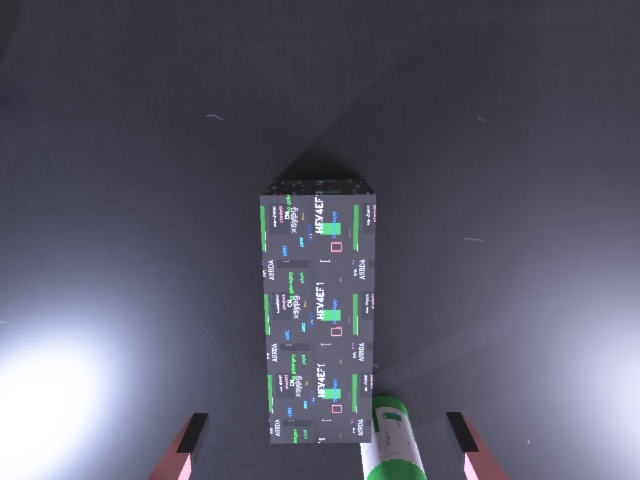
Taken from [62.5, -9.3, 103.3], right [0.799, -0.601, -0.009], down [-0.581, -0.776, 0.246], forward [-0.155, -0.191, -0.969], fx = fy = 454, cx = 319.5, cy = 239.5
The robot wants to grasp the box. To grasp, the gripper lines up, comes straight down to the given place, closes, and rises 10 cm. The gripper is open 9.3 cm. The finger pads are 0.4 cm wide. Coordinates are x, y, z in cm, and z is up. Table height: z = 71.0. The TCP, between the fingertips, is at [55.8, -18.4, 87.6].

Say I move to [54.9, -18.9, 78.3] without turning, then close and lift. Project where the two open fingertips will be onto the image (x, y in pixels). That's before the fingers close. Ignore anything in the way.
[240, 337] and [395, 336]

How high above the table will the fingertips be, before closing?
7.3 cm

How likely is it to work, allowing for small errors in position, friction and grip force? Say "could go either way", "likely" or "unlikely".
could go either way

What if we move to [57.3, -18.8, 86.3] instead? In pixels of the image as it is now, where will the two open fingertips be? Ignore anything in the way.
[250, 389] and [471, 388]

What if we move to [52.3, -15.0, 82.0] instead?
[142, 340] and [322, 339]
